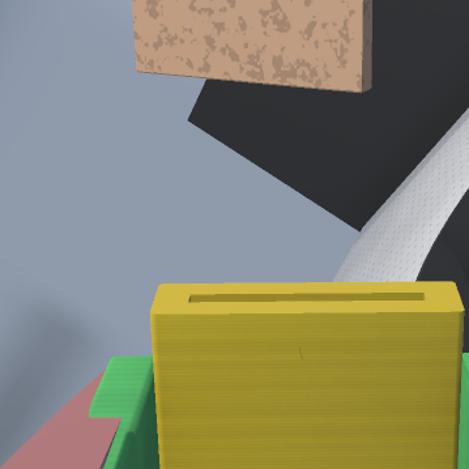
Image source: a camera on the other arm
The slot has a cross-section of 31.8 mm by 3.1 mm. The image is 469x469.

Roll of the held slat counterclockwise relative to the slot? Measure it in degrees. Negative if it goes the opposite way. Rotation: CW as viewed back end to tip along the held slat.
-26.6
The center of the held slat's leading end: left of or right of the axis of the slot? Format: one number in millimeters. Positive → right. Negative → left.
-6.8
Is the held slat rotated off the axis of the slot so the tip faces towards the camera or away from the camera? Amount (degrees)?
0.5° away
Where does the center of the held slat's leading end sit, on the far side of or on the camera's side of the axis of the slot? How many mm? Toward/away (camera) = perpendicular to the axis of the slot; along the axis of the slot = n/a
2.3 mm to the camera's side
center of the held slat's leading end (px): (250, 80)
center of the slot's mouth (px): (307, 297)
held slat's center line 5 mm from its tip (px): (249, 39)
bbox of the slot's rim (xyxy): [188, 292, 426, 302]
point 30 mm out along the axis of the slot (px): (305, 70)
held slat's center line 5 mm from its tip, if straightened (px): (249, 39)
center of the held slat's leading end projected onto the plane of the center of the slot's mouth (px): (256, 303)
